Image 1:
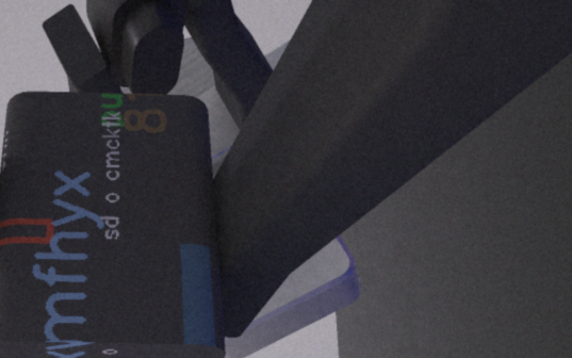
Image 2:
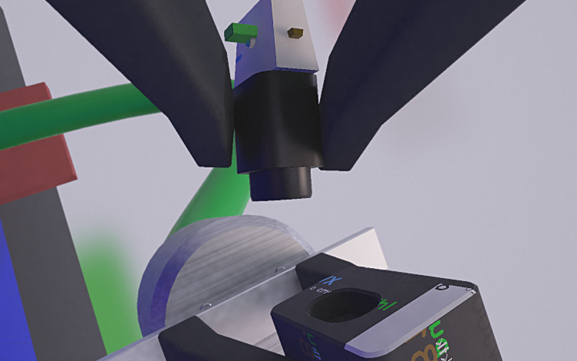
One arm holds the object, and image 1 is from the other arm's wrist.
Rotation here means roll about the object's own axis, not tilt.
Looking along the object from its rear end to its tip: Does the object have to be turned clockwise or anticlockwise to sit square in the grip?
Clockwise

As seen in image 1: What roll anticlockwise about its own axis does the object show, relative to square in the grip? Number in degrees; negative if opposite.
-26
